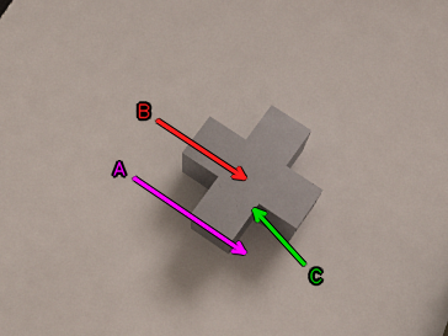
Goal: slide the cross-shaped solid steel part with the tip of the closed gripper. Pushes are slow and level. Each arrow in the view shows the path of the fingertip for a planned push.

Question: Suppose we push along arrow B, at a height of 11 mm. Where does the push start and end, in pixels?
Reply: From (157, 120) to (244, 177)

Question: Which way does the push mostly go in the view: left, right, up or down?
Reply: right

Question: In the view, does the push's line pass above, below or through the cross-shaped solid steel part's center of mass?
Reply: Through it

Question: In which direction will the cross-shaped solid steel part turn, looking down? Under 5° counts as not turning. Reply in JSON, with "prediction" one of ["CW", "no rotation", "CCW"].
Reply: {"prediction": "no rotation"}
